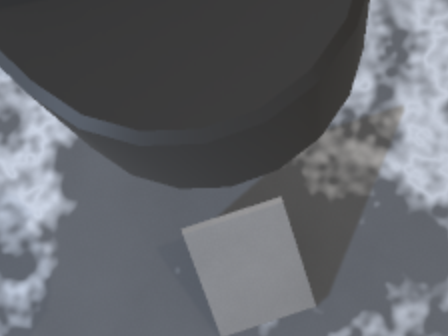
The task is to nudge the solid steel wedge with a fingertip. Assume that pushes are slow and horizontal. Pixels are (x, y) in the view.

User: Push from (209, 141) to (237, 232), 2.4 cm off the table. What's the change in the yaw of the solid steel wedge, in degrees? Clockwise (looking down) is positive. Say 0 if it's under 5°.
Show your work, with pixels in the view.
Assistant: In the view, it goes mostly down.
The center of mass is at (247, 256). Projected to the push's height, it's at (244, 252).
The push's line passes through the center of mass.
Pushing down, through the center of mass, slides it with almost no turn.
Answer: 0
